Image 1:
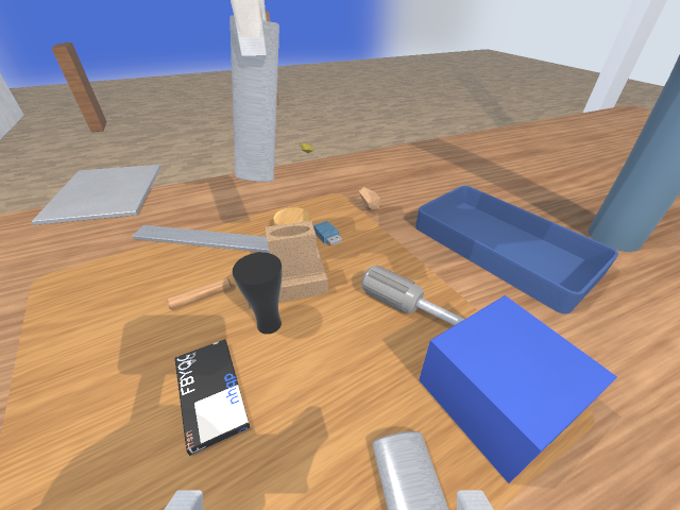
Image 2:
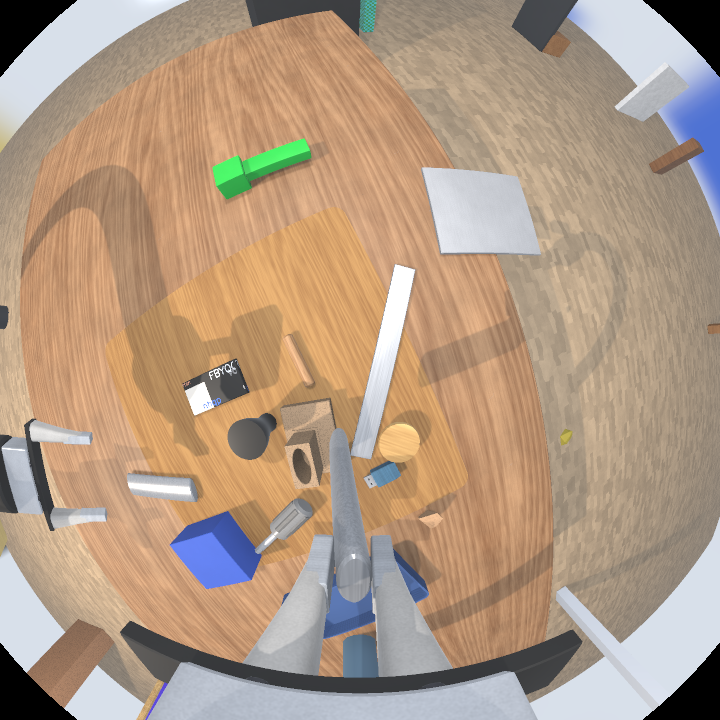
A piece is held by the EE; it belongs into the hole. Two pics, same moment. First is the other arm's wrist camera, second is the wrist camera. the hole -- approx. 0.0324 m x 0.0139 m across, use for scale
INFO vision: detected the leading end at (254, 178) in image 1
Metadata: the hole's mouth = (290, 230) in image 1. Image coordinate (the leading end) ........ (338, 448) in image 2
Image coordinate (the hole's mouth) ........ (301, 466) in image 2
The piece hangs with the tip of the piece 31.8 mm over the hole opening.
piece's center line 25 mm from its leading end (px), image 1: (254, 149)
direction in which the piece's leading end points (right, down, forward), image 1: [-0.15, 0.81, 0.56]
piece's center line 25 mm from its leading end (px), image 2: (340, 466)
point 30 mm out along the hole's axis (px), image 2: (295, 482)
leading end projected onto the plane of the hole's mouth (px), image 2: (340, 435)
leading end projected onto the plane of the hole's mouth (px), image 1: (260, 211)
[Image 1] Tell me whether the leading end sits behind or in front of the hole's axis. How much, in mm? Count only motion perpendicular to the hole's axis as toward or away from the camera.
behind, 35.6 mm
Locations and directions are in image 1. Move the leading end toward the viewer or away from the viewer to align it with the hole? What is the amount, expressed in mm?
toward, 35.6 mm
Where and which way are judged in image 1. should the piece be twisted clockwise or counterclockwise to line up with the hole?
counterclockwise
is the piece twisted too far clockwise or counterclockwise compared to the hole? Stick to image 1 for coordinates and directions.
clockwise
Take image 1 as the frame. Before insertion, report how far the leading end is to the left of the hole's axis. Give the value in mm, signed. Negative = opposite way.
22.4
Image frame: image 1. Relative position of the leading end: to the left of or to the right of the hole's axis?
left
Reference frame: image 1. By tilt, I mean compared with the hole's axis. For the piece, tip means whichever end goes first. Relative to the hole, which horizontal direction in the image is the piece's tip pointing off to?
Left
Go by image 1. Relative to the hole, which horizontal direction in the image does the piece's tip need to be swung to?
Right
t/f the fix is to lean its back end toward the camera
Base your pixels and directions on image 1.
true
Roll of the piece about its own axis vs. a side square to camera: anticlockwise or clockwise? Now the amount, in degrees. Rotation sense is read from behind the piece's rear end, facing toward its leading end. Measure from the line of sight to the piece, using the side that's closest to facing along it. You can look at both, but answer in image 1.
clockwise, 7 degrees
